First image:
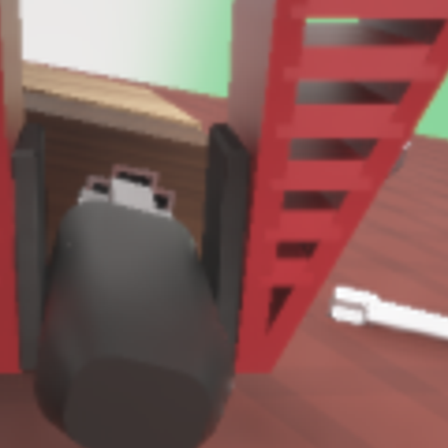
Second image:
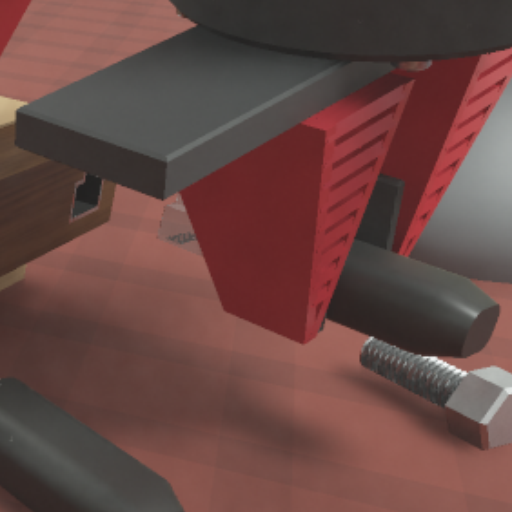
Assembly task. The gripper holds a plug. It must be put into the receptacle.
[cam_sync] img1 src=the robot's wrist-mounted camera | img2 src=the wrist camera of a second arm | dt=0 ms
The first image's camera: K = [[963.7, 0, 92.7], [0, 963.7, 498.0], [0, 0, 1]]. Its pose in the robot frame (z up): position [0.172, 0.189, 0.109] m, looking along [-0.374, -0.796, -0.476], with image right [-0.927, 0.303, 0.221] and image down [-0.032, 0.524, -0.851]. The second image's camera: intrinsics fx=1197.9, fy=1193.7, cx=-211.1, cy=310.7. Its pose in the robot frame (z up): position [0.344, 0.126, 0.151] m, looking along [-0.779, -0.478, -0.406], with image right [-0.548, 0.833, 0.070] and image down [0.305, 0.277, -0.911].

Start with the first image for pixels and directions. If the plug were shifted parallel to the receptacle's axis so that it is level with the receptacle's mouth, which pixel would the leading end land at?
(84, 183)
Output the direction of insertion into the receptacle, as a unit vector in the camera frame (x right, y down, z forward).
[-0.21, -0.52, 0.83]
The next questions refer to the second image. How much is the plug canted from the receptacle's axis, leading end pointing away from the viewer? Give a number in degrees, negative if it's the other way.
11
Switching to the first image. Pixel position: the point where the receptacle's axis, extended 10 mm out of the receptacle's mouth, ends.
(143, 232)
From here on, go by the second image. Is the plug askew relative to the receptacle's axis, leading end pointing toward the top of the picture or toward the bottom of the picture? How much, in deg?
up, 5°
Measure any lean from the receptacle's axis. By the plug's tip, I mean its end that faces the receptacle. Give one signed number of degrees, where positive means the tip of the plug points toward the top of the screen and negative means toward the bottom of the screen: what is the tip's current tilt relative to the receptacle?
5
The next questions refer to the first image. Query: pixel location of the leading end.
(119, 225)
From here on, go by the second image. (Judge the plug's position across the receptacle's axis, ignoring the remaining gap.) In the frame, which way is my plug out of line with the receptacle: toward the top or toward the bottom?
top
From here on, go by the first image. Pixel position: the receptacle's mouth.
(126, 212)
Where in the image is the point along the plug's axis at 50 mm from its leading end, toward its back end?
(134, 384)
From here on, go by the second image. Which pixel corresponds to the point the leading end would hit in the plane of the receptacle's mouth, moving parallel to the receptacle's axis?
(73, 189)
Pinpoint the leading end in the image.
(178, 217)
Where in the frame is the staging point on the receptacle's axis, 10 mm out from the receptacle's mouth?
(133, 208)
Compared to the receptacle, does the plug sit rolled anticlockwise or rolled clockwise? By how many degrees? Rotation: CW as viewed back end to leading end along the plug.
clockwise, 2°
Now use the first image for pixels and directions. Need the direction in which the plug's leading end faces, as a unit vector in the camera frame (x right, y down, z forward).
[0.00, -0.50, 0.86]
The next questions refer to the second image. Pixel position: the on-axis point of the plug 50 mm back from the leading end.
(445, 318)
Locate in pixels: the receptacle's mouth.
(87, 196)
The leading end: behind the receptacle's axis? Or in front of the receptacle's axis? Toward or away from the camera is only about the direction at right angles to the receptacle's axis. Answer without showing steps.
in front
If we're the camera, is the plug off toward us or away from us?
toward us
